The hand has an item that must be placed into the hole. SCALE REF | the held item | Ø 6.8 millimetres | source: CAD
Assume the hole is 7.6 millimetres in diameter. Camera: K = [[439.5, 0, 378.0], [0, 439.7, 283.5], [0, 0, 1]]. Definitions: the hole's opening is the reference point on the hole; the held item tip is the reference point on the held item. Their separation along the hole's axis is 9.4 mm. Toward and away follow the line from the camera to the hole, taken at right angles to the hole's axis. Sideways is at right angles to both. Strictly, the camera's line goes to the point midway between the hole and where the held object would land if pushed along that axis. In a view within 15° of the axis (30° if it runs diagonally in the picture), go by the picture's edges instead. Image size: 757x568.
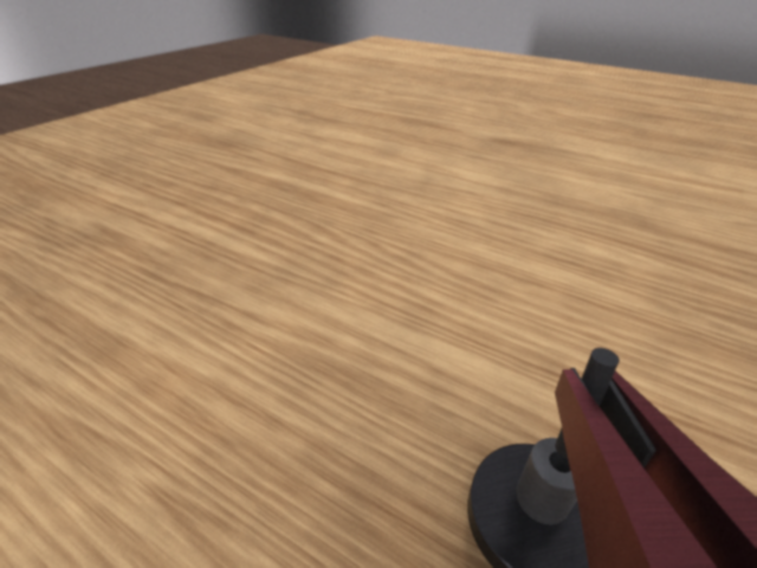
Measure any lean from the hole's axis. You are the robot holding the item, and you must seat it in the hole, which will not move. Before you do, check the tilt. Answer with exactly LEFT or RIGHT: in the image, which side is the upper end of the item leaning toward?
LEFT
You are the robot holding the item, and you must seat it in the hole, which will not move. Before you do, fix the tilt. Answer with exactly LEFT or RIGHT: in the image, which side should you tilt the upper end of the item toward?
RIGHT
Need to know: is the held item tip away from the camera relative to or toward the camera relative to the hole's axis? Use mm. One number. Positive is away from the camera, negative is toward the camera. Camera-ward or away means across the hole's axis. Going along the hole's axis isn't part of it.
-1.5
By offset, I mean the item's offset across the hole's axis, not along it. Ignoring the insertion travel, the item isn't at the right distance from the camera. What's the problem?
It's too close to the camera.
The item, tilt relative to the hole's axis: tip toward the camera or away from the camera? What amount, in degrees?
Toward, 2 degrees
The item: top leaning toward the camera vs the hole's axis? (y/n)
No
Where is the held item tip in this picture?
(566, 448)
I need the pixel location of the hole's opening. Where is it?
(561, 462)
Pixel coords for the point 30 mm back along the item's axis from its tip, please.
(594, 382)
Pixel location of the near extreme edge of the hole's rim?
(556, 470)
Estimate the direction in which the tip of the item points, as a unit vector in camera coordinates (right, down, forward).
[-0.01, 0.82, 0.58]
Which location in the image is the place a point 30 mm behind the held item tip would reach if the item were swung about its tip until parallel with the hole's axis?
(597, 386)
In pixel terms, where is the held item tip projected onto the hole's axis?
(569, 446)
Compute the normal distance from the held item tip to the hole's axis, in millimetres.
1.5 mm
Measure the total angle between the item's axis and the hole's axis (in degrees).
3 degrees
